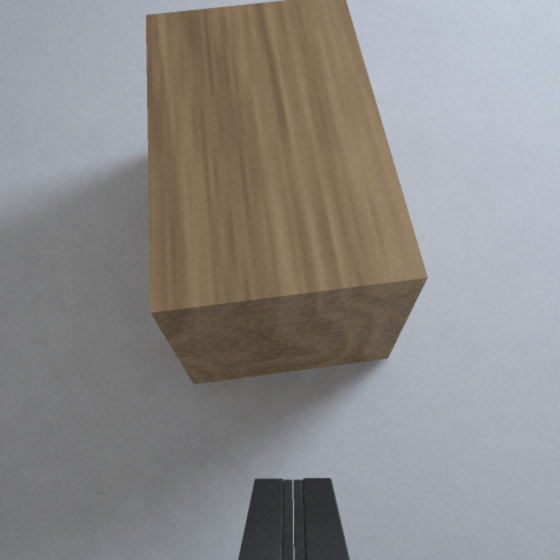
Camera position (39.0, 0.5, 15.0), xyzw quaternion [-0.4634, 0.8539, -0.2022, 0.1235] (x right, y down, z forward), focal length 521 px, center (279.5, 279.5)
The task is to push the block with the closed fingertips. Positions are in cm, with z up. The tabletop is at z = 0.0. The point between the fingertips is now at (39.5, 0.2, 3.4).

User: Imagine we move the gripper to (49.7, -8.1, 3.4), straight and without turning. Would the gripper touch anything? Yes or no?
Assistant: Yes

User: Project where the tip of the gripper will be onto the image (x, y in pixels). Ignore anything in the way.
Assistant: (336, 65)

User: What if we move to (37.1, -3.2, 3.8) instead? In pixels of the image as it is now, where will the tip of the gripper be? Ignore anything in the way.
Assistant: (512, 526)

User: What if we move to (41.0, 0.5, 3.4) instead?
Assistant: (243, 459)
